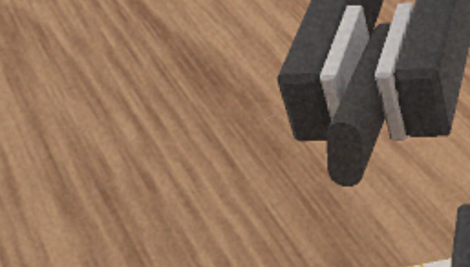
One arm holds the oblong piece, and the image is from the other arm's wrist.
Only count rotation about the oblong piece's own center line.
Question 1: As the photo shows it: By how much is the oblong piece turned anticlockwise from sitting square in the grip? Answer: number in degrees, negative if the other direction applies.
-8
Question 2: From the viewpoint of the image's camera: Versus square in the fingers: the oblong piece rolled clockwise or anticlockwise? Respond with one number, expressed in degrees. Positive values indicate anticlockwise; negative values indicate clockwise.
-8
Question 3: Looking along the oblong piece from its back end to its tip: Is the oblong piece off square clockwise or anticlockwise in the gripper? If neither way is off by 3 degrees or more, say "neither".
Anticlockwise
